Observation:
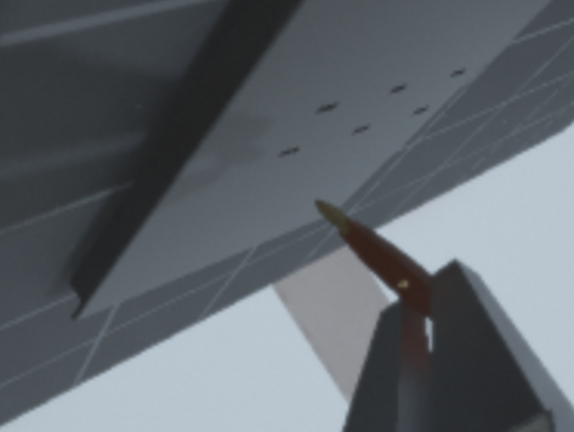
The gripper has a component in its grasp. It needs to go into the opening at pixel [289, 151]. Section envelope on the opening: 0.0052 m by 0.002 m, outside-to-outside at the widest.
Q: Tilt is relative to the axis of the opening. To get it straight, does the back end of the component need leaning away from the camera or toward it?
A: Away from the camera

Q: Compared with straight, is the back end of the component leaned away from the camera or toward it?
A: Toward the camera

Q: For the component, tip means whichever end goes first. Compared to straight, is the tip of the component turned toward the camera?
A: No

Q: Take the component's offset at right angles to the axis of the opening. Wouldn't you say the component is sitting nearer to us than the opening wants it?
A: Yes

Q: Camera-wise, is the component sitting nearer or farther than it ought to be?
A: nearer

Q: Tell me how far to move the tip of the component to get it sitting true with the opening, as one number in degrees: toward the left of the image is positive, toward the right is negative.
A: -14°
